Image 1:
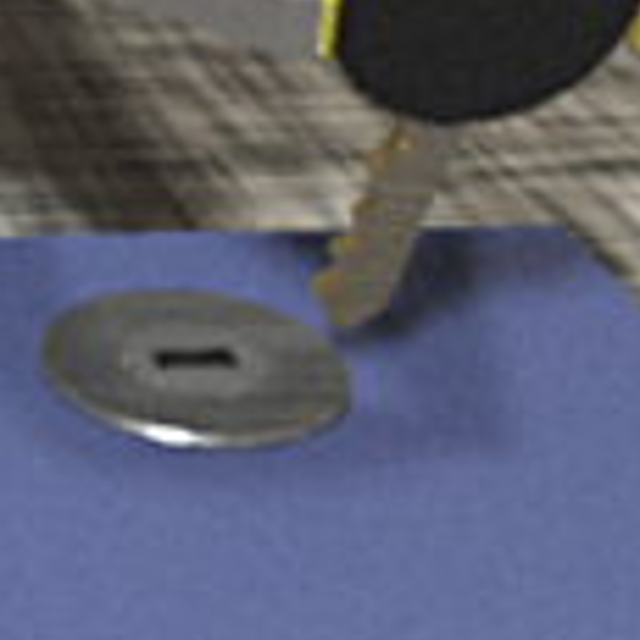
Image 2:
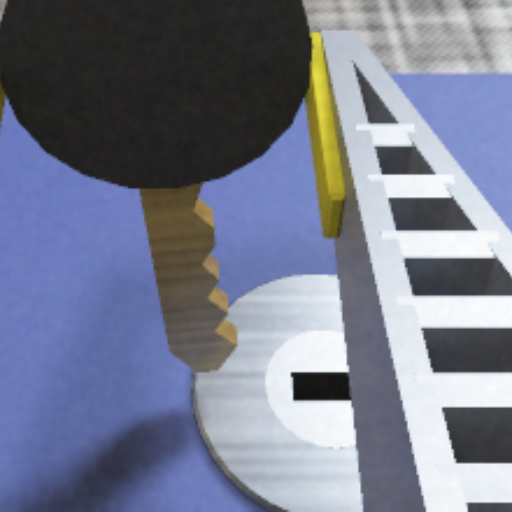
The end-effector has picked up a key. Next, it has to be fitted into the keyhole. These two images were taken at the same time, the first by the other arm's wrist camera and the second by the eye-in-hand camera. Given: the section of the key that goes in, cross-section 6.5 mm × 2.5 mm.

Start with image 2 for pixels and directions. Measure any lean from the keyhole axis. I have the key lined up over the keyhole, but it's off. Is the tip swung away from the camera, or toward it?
Toward the camera.
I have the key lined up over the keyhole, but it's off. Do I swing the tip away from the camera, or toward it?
Away from the camera.
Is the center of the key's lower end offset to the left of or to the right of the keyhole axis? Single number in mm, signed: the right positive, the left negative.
-12.0
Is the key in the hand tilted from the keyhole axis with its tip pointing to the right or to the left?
Right
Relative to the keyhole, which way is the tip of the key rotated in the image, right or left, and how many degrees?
Right, 10 degrees
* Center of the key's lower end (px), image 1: [335, 318]
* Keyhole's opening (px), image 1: [194, 358]
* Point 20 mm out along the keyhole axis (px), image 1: [220, 148]
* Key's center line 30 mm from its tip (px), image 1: [460, 36]
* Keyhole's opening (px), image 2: [328, 386]
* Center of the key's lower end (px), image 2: [207, 362]
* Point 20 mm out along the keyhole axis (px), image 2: [349, 262]
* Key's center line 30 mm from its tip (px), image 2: [163, 103]
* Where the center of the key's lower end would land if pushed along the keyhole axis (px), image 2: [206, 383]
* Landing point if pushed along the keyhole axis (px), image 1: [329, 356]
